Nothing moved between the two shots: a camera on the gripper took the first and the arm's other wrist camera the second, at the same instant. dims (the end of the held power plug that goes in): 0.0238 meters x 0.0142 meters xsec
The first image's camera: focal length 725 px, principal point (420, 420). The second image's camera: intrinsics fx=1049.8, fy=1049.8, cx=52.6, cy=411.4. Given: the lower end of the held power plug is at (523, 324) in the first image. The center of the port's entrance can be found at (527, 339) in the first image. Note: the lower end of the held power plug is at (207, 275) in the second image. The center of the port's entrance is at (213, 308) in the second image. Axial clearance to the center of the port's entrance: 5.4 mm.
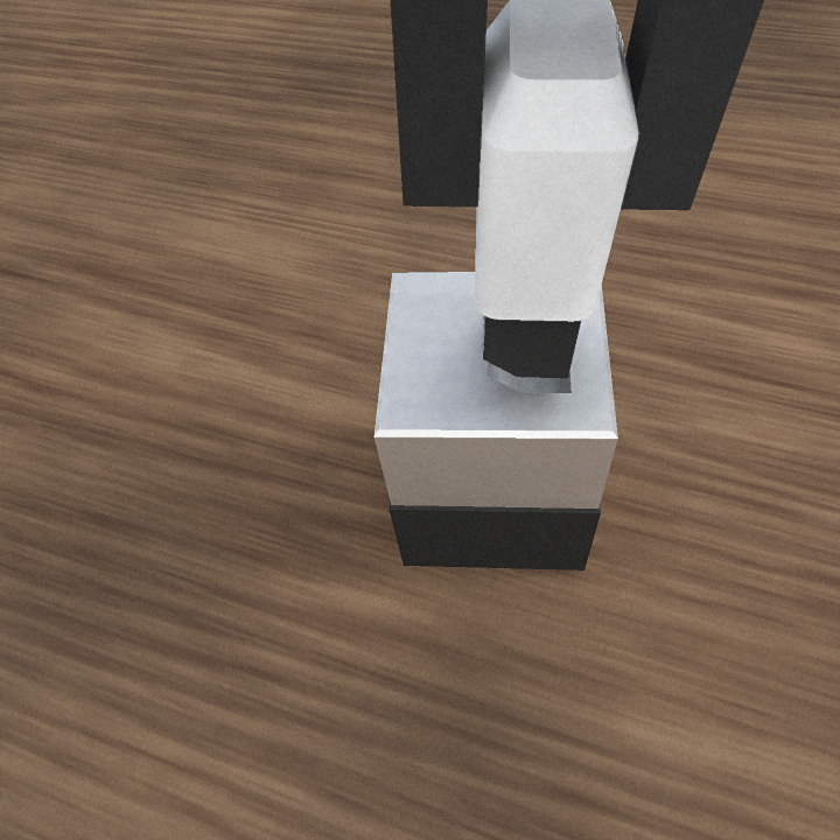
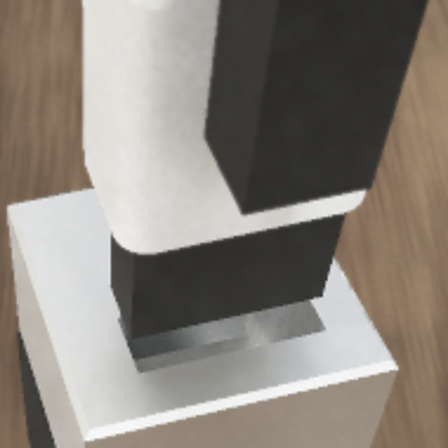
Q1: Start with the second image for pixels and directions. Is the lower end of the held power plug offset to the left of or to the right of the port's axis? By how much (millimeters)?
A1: Left, 1.2 mm
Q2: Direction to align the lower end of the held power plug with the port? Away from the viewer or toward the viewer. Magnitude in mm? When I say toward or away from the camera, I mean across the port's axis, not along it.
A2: Toward, 0.5 mm
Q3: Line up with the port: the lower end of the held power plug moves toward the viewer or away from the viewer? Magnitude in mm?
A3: Toward, 0.5 mm
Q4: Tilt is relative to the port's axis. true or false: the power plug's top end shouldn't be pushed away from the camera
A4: false
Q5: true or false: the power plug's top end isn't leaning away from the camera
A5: true
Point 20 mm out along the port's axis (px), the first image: (533, 259)
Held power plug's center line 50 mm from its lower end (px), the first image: (560, 46)
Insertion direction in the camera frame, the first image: [0.08, 0.55, 0.83]
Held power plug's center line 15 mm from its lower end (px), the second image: (220, 185)
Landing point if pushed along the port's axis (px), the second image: (204, 304)
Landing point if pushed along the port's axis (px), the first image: (522, 343)
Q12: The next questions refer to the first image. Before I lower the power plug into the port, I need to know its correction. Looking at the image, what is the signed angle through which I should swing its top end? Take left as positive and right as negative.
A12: 3°
